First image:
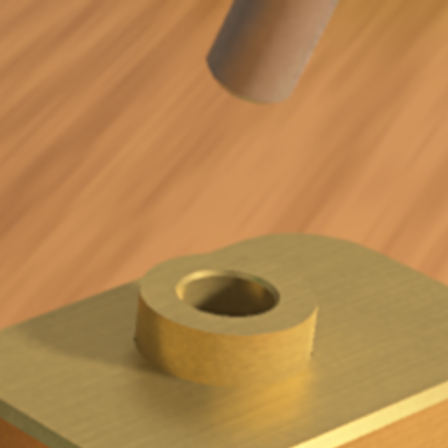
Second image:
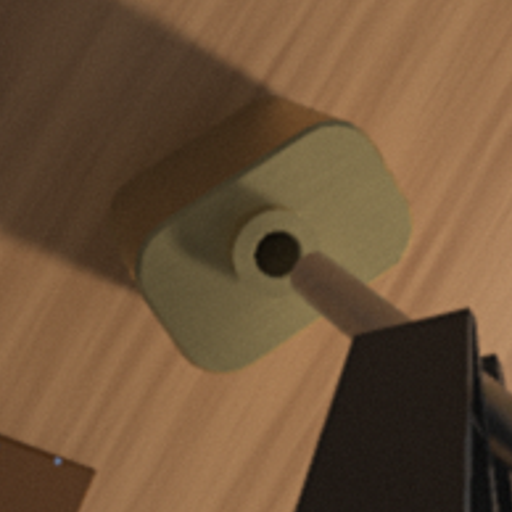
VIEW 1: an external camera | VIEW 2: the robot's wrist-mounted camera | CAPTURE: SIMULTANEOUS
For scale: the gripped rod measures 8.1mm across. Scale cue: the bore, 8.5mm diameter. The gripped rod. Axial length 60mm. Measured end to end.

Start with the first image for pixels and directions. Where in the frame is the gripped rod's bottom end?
(245, 81)

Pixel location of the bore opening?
(228, 293)

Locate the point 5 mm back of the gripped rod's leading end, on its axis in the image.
(268, 35)

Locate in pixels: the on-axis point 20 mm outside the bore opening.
(251, 88)

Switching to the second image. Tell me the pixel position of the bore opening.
(277, 254)

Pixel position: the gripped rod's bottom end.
(309, 272)

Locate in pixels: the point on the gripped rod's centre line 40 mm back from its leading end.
(463, 394)

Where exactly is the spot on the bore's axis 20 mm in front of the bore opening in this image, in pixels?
(310, 283)

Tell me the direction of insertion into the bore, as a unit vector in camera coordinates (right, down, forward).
[-0.40, -0.08, 0.91]

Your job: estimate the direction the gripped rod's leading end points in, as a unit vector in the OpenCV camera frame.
[-0.60, -0.28, 0.75]

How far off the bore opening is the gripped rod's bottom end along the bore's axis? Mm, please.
19.9 mm

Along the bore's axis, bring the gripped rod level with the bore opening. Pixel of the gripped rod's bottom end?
(277, 244)

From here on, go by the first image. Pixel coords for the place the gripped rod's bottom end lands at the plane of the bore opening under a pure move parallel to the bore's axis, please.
(222, 283)

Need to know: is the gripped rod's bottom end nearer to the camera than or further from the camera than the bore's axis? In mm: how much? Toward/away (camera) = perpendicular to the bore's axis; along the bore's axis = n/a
Further, 1.8 mm

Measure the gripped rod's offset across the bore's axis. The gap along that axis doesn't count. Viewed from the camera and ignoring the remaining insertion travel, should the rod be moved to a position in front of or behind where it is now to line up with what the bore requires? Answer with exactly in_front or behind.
in_front

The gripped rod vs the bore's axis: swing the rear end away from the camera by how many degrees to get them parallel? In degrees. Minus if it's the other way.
+8

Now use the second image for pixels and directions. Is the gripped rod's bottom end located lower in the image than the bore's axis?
No

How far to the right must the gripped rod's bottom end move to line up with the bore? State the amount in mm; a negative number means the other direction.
0.0
